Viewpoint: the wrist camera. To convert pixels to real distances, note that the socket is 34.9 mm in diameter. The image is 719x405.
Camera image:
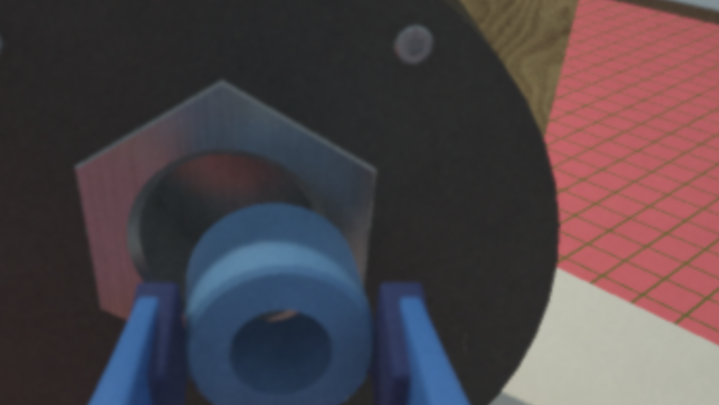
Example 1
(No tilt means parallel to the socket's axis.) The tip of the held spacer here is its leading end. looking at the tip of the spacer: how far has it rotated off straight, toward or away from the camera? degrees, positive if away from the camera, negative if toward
+4°

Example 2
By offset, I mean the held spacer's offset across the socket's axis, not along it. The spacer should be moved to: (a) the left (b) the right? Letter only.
a

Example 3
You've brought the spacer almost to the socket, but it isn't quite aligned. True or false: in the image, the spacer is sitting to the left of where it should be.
False

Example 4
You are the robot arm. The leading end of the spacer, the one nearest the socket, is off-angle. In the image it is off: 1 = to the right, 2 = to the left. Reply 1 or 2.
2

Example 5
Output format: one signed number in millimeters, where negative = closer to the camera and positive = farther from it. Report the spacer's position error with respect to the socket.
2.5

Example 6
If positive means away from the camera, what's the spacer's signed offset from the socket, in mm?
+2.5 mm

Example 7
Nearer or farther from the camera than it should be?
farther
